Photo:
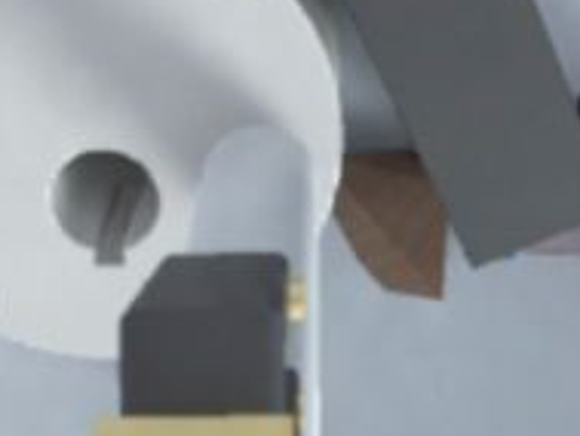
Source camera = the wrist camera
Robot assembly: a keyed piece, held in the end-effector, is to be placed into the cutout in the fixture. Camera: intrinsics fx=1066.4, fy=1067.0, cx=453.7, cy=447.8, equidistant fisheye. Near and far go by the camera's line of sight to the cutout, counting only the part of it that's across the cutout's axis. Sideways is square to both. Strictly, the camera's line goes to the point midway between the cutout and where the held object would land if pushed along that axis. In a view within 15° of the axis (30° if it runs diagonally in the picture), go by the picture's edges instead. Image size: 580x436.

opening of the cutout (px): (103, 201)
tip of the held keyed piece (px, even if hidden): (260, 176)
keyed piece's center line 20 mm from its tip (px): (255, 219)
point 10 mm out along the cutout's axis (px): (95, 222)
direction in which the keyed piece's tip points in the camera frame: [-0.11, -0.62, 0.77]
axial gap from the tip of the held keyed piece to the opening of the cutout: 2.1 mm
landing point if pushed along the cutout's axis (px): (260, 173)
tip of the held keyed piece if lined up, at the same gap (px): (102, 206)
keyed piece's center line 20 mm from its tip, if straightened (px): (255, 218)
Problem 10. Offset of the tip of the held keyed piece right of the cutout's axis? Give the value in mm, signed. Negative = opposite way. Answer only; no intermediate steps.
30.8
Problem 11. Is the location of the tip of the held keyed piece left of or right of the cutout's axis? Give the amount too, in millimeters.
30.8 mm right
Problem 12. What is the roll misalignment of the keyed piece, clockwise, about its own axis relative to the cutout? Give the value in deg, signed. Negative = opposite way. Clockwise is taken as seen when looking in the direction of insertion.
-1
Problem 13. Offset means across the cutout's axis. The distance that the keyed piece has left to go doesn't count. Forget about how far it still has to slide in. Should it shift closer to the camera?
No
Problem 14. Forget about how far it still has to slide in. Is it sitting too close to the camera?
Yes
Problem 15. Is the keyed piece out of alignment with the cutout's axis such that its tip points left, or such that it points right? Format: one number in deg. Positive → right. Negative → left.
0
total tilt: 0°
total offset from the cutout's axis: 34.5 mm
